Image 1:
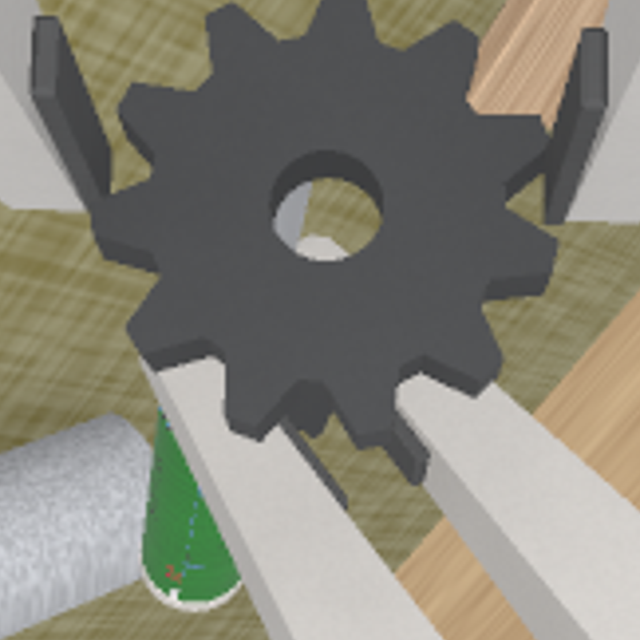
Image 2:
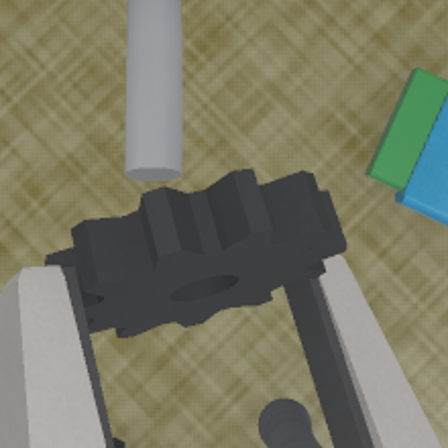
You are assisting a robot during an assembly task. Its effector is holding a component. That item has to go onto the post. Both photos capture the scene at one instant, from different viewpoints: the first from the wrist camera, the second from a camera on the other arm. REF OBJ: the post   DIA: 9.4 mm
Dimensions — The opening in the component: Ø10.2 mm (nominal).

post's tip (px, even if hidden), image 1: [273, 148]
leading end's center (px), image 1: [328, 231]
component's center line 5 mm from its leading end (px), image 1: [327, 216]
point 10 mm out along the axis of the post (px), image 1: [284, 93]
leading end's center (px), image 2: [188, 232]
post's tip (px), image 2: [153, 174]
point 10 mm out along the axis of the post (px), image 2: [152, 235]
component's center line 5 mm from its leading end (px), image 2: [197, 264]
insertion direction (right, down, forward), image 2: [0.00, -0.95, 0.32]
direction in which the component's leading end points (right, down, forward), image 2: [-0.25, -0.86, 0.43]
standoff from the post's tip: 12.5 mm
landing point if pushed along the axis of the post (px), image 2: [188, 148]
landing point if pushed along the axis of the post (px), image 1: [311, 293]

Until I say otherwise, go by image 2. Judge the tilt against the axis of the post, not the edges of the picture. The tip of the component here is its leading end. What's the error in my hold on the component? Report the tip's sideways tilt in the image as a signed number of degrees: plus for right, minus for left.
-15°

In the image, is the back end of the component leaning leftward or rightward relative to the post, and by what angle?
Rightward, 15°

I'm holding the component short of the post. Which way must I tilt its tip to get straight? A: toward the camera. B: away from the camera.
A

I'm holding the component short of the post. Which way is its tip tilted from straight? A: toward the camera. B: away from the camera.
B

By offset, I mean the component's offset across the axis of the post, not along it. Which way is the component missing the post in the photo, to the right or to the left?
It's missing it to the right.

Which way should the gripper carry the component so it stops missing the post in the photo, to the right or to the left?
It should carry it to the left.

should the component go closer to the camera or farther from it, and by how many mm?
farther from the camera, 16.2 mm

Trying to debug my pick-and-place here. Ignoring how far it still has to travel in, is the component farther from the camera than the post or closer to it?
Closer

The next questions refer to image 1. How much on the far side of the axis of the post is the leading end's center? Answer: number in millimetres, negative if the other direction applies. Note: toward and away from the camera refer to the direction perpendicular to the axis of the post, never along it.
-15.6

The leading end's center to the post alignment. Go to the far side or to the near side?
far side
